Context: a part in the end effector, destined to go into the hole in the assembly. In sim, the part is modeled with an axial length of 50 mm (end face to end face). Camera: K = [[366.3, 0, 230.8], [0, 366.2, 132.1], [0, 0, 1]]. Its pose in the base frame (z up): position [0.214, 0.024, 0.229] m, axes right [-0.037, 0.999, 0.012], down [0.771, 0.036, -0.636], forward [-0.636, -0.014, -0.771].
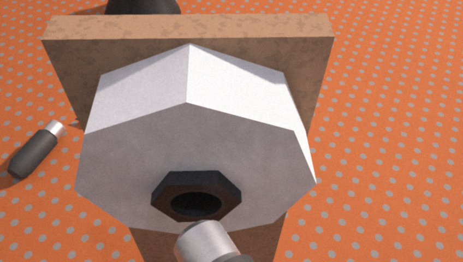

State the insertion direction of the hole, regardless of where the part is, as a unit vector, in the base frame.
[-1.00, -0.07, 0.00]
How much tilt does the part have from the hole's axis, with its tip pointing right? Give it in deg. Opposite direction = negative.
-29
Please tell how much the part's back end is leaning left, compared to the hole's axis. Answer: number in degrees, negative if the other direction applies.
-29
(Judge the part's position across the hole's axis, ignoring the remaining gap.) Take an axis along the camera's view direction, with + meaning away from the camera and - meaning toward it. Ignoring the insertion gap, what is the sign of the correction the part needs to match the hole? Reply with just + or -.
+
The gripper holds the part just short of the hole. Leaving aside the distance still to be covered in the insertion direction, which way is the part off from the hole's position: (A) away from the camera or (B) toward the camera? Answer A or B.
B
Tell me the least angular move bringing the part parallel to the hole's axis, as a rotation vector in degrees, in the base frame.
[0, 4, -30]
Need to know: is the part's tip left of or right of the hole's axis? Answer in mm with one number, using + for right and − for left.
0
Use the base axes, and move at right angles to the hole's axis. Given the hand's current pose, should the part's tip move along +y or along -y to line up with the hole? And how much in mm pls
0 mm
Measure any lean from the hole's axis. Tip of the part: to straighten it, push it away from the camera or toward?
Toward
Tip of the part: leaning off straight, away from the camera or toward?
Away
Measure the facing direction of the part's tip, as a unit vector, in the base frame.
[-0.83, -0.56, -0.07]
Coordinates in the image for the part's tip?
(194, 232)
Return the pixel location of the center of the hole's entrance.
(196, 204)
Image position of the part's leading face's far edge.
(195, 242)
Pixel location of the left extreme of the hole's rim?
(170, 204)
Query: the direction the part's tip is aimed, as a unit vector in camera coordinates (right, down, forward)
[-0.53, -0.61, 0.59]
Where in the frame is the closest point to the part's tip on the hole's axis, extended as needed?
(195, 234)
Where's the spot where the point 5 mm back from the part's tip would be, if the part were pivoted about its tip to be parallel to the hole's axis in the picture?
(193, 251)
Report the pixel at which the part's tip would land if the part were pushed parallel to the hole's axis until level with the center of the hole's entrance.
(195, 202)
